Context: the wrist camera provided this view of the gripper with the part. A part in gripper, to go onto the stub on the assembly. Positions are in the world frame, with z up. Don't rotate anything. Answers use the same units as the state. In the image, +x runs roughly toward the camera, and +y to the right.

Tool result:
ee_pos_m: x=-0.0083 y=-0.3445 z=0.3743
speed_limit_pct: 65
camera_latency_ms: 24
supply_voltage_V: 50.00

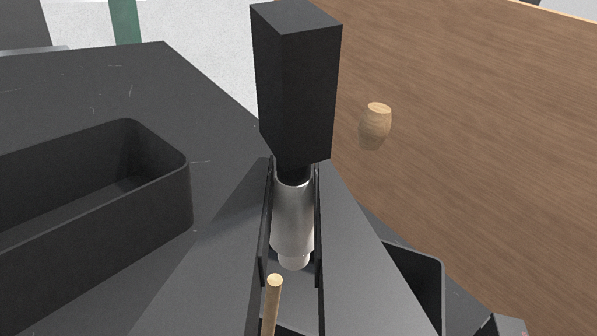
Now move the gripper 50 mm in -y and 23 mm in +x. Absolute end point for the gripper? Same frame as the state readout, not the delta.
x=0.0147 y=-0.3945 z=0.3743

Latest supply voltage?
50.00 V
